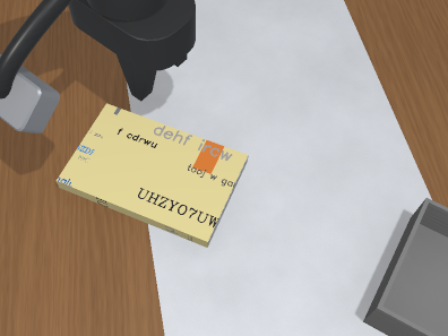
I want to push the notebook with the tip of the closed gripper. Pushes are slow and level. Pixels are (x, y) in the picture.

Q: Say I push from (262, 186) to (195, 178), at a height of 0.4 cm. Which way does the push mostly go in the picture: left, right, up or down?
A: left

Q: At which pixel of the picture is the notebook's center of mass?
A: (154, 171)

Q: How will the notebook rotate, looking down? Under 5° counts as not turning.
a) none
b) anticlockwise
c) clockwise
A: a
